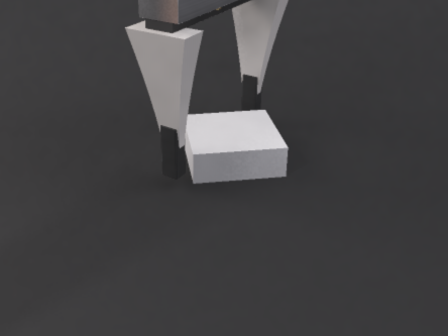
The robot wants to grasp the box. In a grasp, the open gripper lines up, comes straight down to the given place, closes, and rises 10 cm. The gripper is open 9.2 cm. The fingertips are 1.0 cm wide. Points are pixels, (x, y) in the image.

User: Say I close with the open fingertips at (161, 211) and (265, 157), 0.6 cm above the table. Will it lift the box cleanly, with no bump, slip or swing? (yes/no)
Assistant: no
